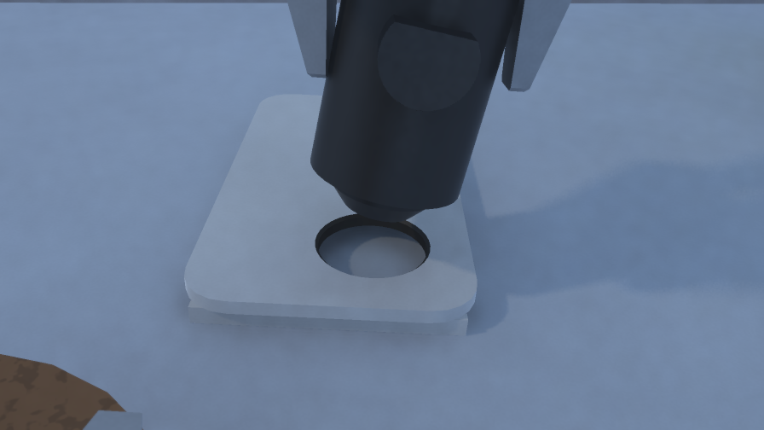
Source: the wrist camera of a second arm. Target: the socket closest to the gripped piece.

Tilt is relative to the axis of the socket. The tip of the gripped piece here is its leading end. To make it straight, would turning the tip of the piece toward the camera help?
No
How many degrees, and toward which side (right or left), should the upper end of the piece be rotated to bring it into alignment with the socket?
10° to the left
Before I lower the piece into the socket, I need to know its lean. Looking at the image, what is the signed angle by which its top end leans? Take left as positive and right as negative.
-10°
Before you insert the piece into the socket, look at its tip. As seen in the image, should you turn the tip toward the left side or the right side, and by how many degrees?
The right side, 10 degrees
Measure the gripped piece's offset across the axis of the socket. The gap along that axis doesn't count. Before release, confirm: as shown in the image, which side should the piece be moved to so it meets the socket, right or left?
Left
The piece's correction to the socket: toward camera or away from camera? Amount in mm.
Away from camera, 3.4 mm.
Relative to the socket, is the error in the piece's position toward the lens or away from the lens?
Toward the lens
